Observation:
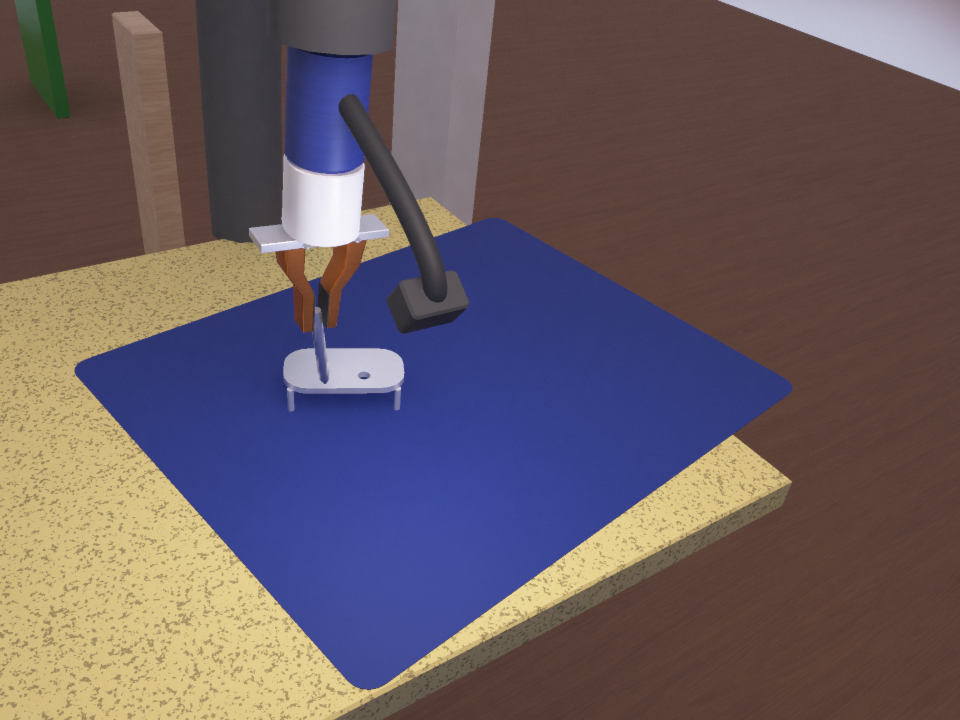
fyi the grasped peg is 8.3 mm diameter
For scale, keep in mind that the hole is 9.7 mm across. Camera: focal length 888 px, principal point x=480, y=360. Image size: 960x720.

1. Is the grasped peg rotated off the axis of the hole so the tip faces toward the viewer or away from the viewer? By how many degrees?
2 degrees away

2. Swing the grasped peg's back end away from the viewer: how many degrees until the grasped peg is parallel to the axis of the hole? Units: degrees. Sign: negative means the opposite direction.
2

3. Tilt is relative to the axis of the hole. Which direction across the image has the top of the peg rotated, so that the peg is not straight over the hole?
Left

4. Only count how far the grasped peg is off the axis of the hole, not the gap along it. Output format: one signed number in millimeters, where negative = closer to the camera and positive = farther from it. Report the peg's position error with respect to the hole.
-20

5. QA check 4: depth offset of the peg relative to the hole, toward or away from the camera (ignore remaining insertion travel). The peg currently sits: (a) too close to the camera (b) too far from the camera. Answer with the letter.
a

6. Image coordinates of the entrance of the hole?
x=364, y=375

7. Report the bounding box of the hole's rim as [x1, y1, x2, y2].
[357, 371, 370, 379]

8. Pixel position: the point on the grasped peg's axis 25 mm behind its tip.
x=321, y=355

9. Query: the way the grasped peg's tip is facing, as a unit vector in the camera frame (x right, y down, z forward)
[0.00, 0.79, 0.62]

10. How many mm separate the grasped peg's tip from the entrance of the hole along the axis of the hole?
8 mm

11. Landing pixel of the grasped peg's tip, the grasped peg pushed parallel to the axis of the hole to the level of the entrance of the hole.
x=325, y=391
